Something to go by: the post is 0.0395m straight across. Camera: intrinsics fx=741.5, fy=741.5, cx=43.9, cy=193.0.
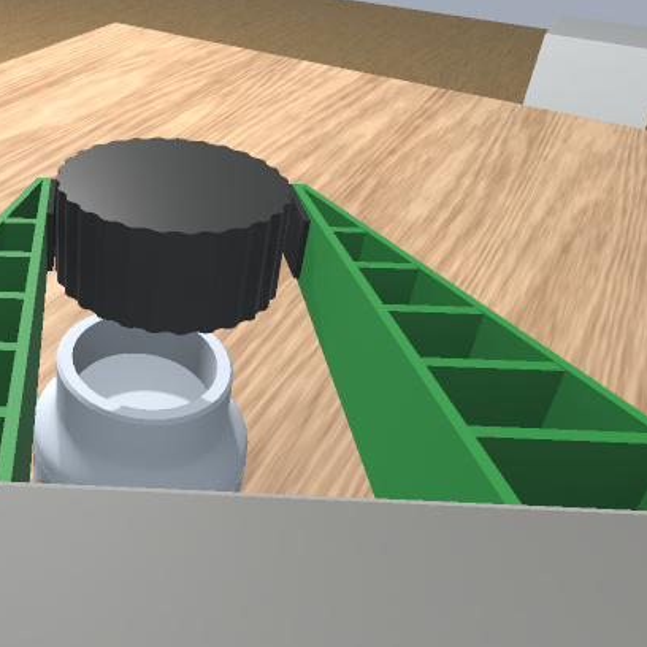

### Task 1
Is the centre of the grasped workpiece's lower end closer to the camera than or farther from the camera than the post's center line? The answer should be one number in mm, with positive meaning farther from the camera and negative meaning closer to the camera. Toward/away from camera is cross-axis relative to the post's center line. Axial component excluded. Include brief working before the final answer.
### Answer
Leading end at [164, 269], post at [144, 357]
Gap along the axis ≈ 26.4 mm
Pushed straight on, it lands at [155, 370]
Its miss has a component of 11.5 px closer to the camera
Scale that way ≈ 2.98 px/mm
Offset = 11.5 / 2.98 = 3.9 mm
Answer: -3.9

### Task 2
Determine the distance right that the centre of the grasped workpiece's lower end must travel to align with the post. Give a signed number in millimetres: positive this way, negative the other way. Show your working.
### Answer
Leading end at [164, 269], post at [144, 357]
Gap along the axis ≈ 26.4 mm
Pushed straight on, it lands at [155, 370]
Its miss has a component of 11.9 px right
Scale that way ≈ 4.57 px/mm
Offset = 11.9 / 4.57 = 2.6 mm
Answer: -2.6

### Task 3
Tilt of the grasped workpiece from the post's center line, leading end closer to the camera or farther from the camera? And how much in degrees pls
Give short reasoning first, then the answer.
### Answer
Leading end at [164, 269]
20 mm back along its center line: [171, 179]
If it were straight, that would be at [171, 181]
The difference has a component of 2.1 px farther from the camera
At about 2.34 px/mm, that's 2.1 / 2.34 = 0.9 mm
Its upper end leans asin(0.9 / 20) = 3° that way, so its leading end points closer to the camera
Answer: Closer, 3°
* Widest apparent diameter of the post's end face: 171 px
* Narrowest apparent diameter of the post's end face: 111 px
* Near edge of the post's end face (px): [138, 418]
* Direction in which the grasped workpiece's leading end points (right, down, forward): [0.00, 0.90, 0.43]
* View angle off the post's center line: 50°
